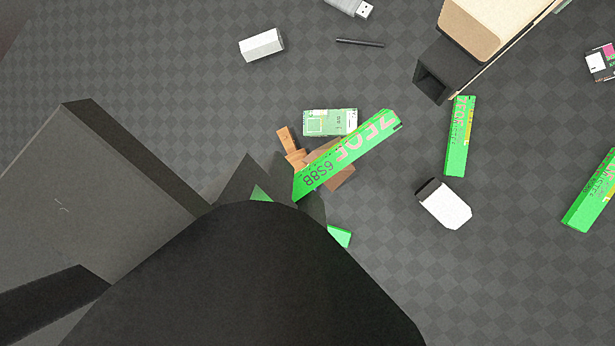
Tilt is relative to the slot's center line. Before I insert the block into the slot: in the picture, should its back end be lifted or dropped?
Dropped

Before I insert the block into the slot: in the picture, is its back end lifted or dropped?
Lifted

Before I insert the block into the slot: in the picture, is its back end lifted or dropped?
Lifted

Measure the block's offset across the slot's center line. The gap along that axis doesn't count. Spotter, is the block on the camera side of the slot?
No

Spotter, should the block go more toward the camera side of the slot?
Yes

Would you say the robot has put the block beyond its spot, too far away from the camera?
Yes
